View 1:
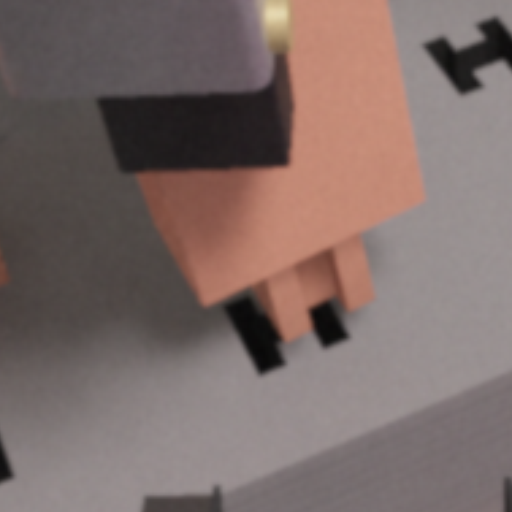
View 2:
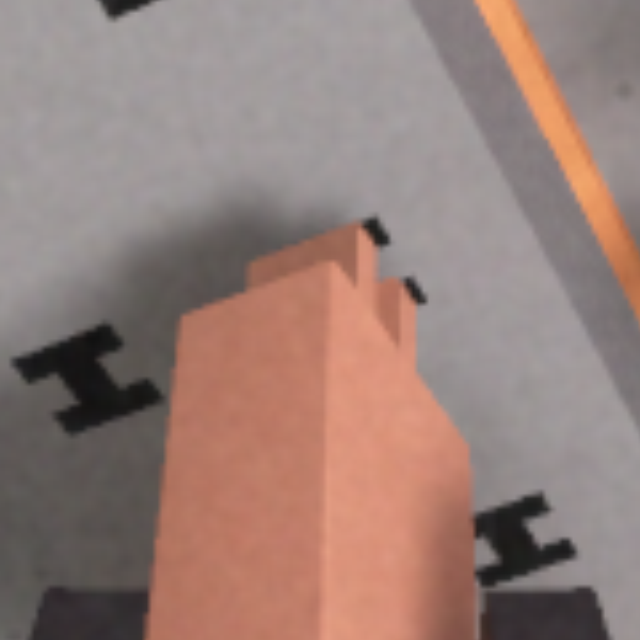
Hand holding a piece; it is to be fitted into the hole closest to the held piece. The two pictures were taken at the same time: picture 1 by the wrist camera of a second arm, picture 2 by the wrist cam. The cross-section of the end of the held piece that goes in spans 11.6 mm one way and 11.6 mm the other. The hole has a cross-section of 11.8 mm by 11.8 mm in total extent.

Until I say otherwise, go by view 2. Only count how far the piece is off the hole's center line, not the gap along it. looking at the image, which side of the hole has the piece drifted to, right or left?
left
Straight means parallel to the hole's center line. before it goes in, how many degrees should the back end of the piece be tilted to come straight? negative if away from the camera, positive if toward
+5°
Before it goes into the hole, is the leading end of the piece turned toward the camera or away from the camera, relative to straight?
toward
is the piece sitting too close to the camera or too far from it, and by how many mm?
too close to the camera, 3.3 mm
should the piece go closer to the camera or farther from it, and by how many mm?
farther from the camera, 3.3 mm
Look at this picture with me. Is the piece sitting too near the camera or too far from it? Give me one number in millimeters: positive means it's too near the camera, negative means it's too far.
+3.3 mm
